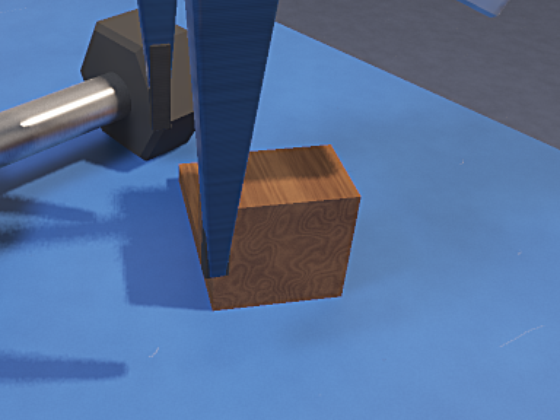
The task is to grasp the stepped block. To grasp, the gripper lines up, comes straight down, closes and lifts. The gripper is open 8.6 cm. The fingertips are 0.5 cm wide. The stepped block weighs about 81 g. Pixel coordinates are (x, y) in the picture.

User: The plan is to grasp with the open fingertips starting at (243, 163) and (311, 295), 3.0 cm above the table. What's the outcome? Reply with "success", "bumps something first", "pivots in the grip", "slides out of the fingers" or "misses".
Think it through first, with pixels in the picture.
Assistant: Way in: clear.
The fingers overlap it by 2.2 cm from their tips.
Width at the pads: 3.6 cm
Once gripped, the pads press on it head-on.
Weight: about 81 g
Center of mass: (264, 220), 1.2 cm horizontally from the middle of where it's gripped
The pads can hold that.
Answer: success
